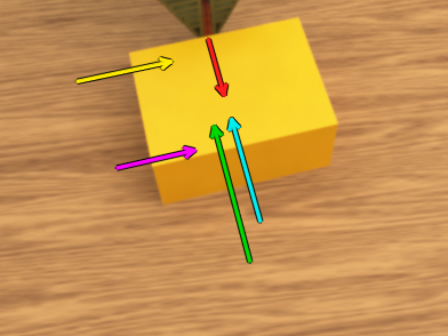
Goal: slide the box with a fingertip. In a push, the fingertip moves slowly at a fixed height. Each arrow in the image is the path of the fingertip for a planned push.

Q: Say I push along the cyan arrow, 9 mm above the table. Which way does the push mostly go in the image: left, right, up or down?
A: up

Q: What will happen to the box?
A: It slides along with almost no turn.
